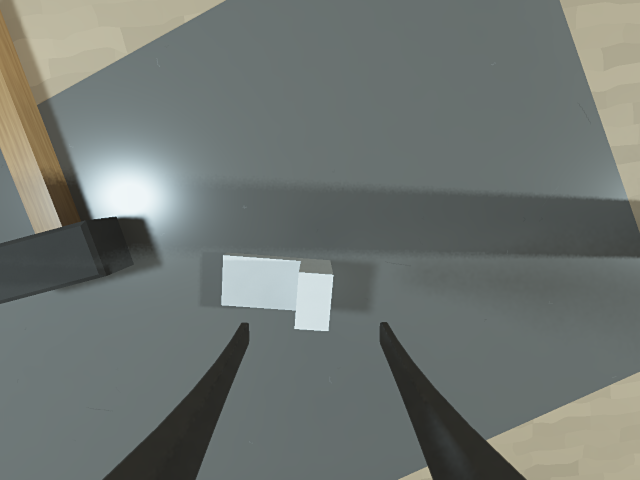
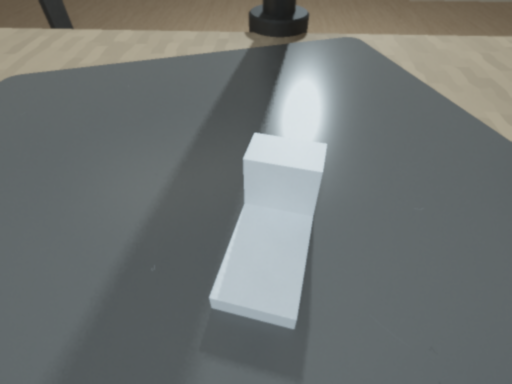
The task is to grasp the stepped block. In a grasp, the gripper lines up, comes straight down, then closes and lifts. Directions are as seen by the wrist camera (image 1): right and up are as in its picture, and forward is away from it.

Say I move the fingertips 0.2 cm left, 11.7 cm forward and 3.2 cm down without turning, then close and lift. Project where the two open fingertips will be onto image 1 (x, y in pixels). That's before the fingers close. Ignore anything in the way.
(278, 331) and (351, 330)

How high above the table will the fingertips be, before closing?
2.2 cm

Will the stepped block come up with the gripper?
No

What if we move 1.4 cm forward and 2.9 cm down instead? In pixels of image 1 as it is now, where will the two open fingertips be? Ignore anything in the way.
(255, 380) and (374, 379)

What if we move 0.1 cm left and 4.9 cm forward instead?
(265, 309) and (363, 309)

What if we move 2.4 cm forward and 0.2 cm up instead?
(259, 315) and (371, 315)

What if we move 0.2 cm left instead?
(244, 332) and (374, 331)

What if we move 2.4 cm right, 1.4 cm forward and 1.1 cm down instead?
(301, 346) and (420, 345)

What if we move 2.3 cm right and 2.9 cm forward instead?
(301, 317) and (410, 317)

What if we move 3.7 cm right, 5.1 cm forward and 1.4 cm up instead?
(326, 286) and (423, 286)
